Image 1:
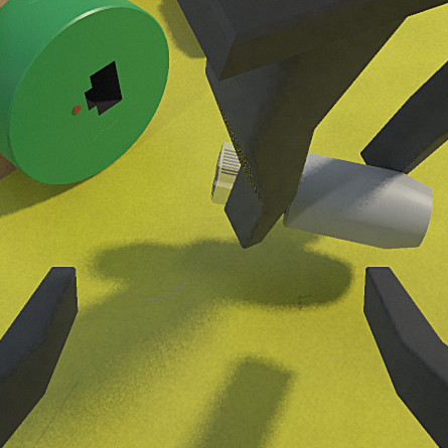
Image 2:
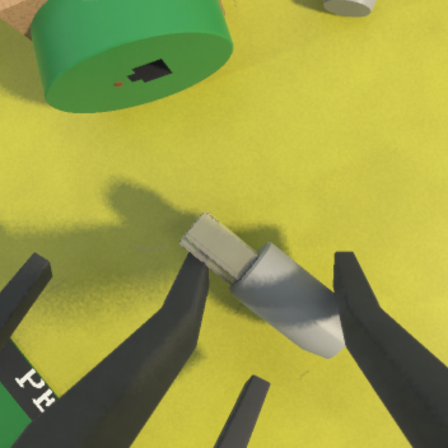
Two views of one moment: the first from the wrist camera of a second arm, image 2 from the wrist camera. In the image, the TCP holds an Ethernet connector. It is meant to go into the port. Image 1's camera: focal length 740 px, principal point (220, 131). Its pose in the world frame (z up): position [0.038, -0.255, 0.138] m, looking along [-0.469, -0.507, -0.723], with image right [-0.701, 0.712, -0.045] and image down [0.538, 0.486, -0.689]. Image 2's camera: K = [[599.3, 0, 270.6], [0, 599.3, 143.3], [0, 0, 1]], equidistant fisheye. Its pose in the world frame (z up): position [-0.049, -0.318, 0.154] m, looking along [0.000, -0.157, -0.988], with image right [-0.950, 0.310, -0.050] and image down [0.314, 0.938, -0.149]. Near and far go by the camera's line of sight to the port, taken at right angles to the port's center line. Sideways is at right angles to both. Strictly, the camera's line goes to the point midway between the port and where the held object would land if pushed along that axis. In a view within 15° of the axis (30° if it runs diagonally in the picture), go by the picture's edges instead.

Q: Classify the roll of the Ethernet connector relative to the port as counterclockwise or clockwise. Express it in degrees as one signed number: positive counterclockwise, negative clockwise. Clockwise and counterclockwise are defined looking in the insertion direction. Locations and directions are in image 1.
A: -4
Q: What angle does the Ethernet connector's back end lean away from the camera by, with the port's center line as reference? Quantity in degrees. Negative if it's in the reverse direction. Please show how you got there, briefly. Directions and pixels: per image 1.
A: If it were straight, the Ethernet connector would be seen about 61° from end-on
It's seen about 86° from end-on
Its back end leans 86 - 61 = 25° away from the camera, so its tip points towards the camera
Final answer: 25
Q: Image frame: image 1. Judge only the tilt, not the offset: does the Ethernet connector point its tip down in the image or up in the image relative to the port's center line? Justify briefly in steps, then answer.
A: Tip at (217, 172)
30 mm back along its center line: (364, 204)
If it were straight, that would be at (334, 257)
The difference has a component of 62.8 px up in the image
At about 5.26 px/mm, that's 62.8 / 5.26 = 11.9 mm
Its back end leans asin(11.9 / 30) = 23° that way, so its tip points down in the image
Final answer: down
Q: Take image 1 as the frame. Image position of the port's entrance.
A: (106, 88)
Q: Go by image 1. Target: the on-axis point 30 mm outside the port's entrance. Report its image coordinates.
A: (198, 154)
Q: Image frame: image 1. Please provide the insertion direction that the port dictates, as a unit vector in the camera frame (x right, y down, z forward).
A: [-0.71, -0.49, 0.51]
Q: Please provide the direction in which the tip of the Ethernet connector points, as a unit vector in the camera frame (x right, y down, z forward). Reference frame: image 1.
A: [-0.97, -0.21, 0.08]
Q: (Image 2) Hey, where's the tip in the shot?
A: (195, 222)
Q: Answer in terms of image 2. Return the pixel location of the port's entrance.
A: (152, 71)
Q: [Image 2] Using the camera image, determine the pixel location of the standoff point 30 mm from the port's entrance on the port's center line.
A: (189, 196)
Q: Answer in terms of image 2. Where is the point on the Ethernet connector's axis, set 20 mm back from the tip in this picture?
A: (265, 279)
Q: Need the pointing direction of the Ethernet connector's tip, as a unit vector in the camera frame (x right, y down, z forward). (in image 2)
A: [-0.77, -0.63, 0.00]
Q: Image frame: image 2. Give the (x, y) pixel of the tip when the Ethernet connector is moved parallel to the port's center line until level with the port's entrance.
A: (150, 72)
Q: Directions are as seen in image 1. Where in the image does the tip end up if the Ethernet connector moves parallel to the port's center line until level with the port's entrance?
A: (104, 90)
